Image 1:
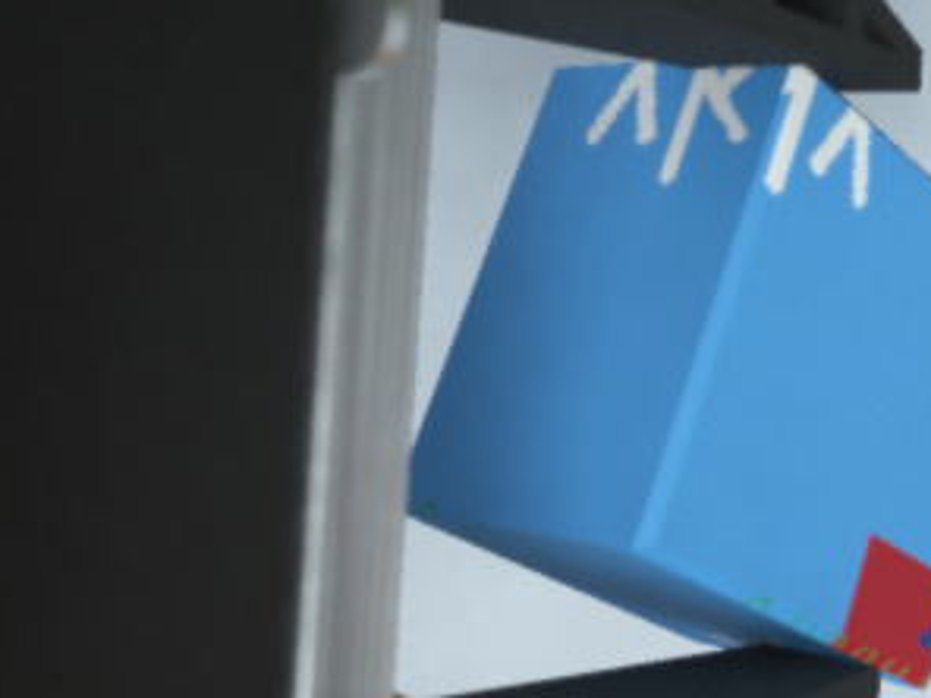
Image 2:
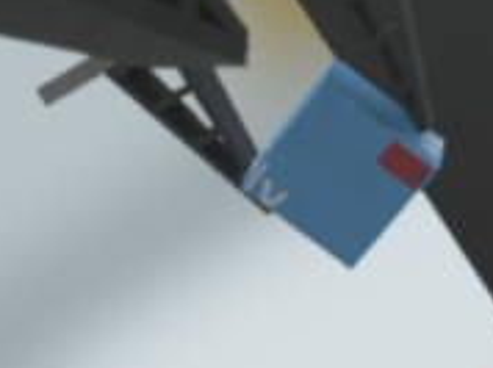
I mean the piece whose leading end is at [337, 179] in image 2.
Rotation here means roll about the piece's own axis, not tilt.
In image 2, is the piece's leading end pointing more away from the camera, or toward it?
toward
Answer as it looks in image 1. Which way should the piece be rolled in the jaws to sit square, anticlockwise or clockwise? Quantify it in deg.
22° anticlockwise
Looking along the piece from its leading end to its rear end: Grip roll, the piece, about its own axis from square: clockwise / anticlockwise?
anticlockwise
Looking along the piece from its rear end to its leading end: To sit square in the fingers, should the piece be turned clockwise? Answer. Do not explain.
no
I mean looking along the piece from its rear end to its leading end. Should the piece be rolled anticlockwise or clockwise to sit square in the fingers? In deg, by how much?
22° anticlockwise
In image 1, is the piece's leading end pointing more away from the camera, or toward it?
away
